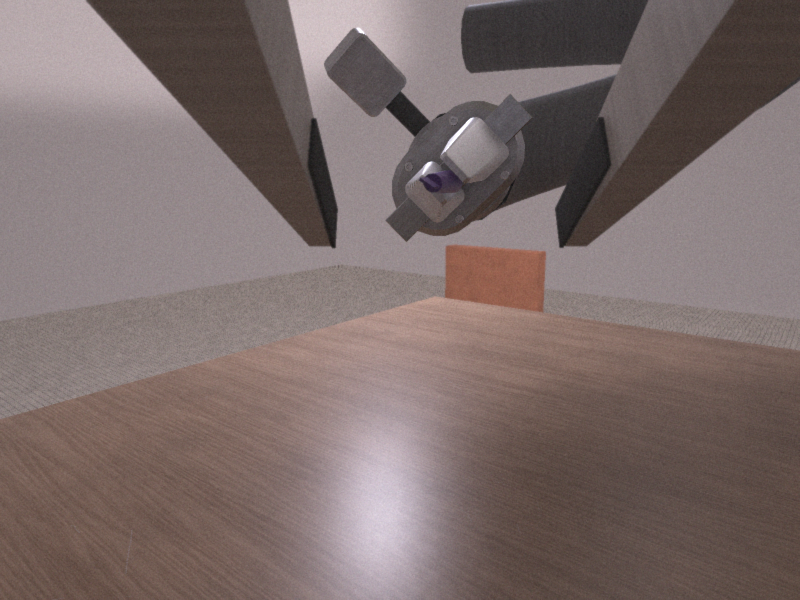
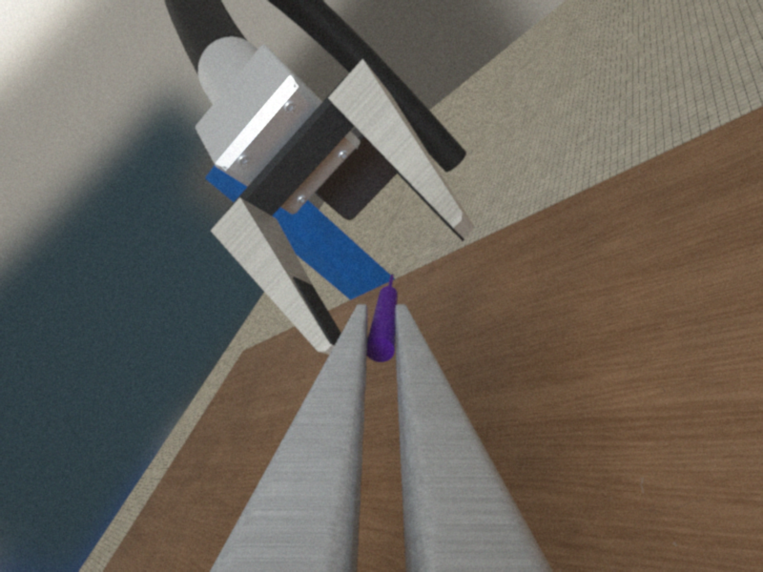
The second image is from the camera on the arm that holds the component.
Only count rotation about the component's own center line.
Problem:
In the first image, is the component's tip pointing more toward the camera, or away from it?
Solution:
toward
